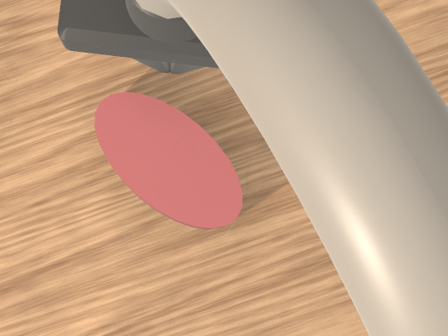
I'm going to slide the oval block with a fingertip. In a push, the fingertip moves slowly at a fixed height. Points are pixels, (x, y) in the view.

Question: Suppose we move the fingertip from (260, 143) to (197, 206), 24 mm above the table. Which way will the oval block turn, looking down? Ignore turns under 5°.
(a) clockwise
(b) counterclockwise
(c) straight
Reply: a
